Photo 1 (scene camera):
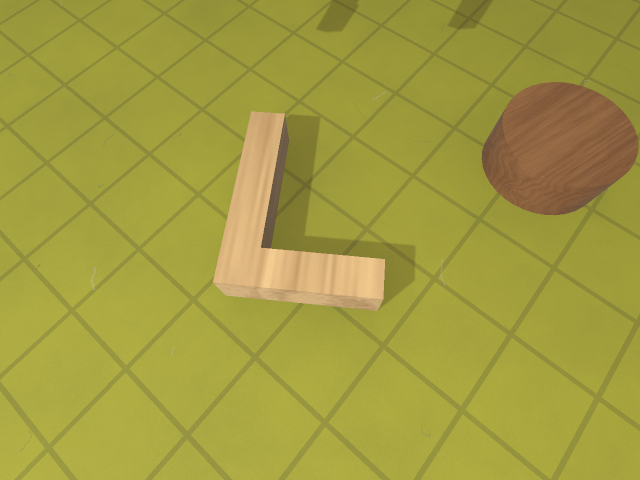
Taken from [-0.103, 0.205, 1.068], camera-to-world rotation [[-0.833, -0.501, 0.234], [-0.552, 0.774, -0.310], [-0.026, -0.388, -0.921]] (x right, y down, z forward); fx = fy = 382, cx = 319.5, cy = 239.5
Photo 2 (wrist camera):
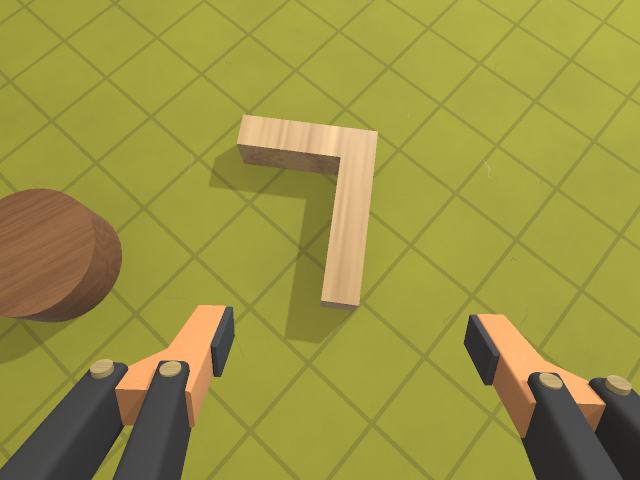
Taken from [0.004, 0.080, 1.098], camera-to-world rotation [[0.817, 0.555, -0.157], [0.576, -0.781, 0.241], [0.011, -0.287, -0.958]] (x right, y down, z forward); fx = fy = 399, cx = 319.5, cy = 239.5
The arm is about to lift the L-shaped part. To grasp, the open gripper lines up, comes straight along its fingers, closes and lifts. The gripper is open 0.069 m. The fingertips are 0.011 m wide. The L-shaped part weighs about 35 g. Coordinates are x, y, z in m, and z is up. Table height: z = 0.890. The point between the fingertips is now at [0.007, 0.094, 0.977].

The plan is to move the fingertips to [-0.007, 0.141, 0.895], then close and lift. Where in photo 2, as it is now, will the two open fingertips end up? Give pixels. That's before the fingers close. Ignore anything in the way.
[299, 246] and [429, 250]

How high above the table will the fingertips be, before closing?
0.005 m

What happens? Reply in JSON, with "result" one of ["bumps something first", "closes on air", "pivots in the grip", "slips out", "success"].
{"result": "success"}

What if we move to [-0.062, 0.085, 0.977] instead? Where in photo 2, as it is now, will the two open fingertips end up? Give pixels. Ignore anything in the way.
[45, 219] and [261, 226]
